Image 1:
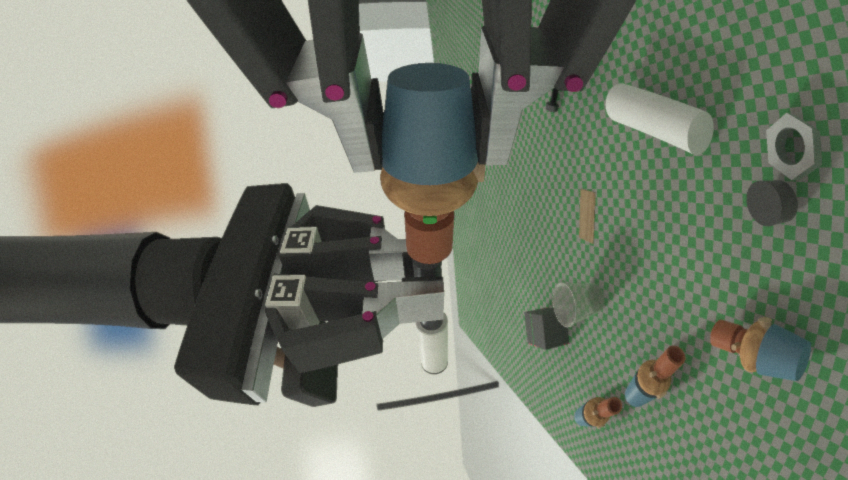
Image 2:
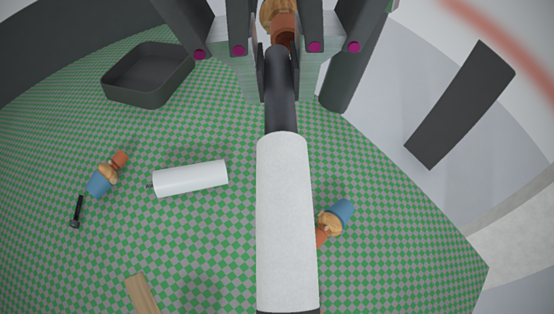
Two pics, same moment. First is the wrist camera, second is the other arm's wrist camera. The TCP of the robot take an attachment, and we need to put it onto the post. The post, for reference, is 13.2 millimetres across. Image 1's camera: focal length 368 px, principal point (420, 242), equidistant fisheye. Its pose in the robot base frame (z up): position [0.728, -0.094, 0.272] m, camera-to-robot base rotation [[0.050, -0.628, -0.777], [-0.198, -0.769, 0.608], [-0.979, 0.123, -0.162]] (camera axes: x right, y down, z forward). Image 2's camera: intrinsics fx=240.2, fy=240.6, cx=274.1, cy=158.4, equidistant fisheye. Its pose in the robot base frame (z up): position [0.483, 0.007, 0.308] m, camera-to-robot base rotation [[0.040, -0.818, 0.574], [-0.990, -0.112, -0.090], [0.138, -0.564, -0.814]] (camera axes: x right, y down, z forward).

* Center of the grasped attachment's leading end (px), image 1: (429, 246)
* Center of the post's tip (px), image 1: (426, 258)
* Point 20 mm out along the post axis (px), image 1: (424, 227)
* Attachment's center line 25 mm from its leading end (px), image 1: (429, 200)
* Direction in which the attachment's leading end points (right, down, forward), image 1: [0.02, 0.68, 0.74]
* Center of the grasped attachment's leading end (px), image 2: (287, 41)
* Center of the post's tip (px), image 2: (276, 54)
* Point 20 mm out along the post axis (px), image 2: (275, 34)
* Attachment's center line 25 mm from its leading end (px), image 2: (284, 22)
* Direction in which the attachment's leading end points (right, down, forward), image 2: [0.03, 0.85, -0.52]
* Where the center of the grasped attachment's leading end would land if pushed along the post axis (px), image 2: (288, 56)
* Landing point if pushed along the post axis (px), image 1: (430, 268)
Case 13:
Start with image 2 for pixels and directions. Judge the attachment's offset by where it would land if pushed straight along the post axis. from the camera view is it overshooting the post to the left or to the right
to the right
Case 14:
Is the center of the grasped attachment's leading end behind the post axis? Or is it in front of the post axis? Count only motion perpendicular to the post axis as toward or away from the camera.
Behind
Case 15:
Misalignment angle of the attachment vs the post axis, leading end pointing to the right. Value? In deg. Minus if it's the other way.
0
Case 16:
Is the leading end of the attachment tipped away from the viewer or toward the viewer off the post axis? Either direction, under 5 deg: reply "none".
none
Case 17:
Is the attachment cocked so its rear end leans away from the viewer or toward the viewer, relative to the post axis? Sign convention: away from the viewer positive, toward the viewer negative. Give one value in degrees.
+2
